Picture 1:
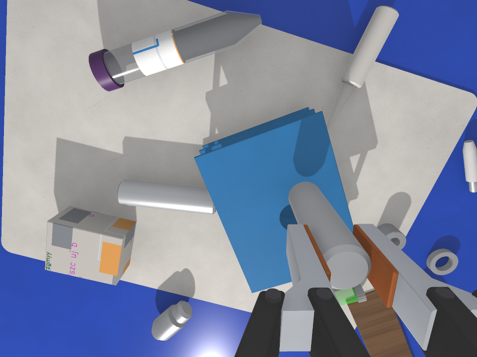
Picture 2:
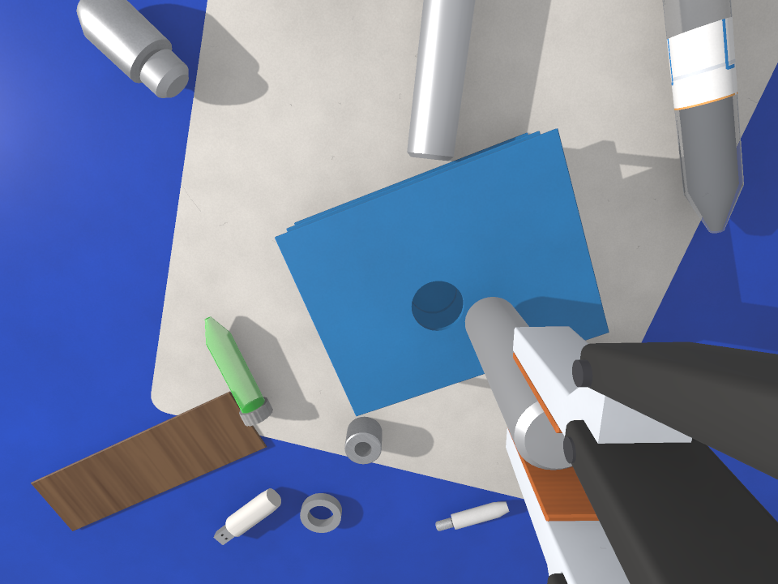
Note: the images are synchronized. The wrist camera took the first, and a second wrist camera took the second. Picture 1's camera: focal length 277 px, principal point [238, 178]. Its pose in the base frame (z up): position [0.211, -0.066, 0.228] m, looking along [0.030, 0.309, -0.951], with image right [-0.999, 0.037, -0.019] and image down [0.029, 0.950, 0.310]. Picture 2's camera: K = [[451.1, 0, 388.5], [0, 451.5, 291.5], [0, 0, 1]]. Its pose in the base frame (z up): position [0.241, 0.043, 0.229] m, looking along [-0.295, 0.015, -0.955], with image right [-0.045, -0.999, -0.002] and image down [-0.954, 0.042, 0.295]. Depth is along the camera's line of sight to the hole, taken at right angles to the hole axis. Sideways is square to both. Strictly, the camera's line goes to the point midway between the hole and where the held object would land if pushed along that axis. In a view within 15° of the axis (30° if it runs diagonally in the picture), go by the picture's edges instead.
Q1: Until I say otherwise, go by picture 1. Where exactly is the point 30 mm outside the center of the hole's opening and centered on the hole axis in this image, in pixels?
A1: [303, 238]

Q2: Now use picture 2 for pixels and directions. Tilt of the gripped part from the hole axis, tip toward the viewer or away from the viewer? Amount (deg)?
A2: 0 degrees

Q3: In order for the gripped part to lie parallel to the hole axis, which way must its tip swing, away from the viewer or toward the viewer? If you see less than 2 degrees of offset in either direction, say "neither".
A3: neither

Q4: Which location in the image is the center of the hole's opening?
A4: [437, 306]

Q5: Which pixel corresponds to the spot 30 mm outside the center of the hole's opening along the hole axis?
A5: [445, 332]

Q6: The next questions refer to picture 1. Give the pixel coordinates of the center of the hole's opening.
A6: [295, 217]

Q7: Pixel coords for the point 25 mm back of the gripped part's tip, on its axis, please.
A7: [312, 211]

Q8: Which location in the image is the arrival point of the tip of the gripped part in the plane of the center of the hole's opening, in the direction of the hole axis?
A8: [301, 190]

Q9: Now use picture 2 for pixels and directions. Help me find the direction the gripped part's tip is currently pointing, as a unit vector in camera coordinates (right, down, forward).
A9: [0.00, -0.30, 0.96]

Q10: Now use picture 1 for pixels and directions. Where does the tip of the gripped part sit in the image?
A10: [303, 195]

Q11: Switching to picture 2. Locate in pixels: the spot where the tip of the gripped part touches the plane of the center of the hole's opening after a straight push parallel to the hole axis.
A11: [485, 312]

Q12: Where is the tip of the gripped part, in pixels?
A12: [490, 320]

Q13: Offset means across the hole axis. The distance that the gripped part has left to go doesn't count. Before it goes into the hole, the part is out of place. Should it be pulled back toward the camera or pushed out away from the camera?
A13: Pulled back

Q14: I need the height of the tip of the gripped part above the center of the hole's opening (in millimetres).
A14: 9

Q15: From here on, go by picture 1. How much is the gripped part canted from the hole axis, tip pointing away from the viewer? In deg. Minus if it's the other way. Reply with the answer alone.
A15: 0
